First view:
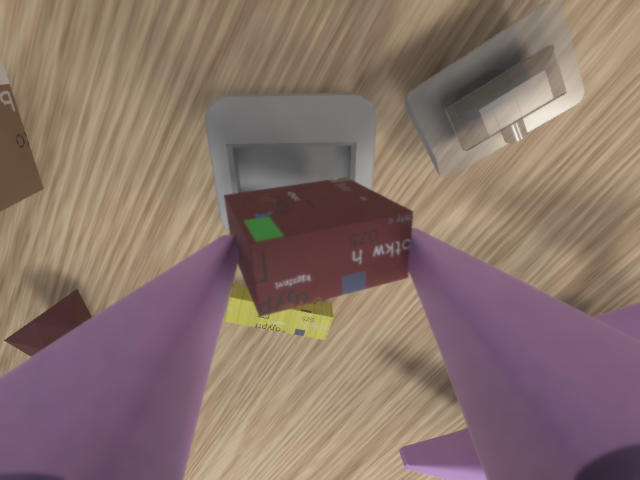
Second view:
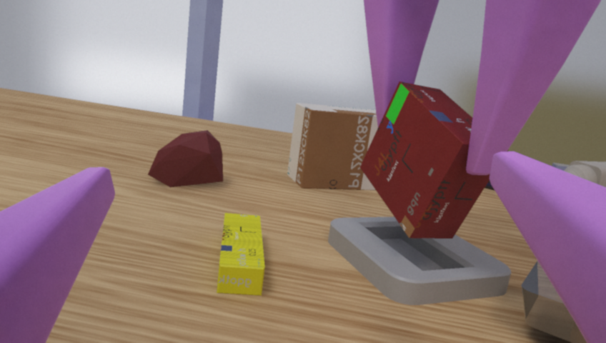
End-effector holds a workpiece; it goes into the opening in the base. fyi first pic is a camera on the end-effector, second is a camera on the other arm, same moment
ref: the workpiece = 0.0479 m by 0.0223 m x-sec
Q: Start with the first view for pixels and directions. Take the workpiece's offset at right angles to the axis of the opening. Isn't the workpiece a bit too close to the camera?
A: No

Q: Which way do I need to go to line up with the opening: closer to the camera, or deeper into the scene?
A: Closer to the camera.

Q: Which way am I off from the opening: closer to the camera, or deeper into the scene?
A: Deeper into the scene.

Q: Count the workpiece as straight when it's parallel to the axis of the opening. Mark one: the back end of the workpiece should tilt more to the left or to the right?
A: left

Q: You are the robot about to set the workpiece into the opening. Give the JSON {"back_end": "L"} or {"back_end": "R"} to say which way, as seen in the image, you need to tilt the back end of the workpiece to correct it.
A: {"back_end": "L"}

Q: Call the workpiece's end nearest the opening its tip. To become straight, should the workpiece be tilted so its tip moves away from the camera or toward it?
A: It should be tilted so its tip moves toward the camera.
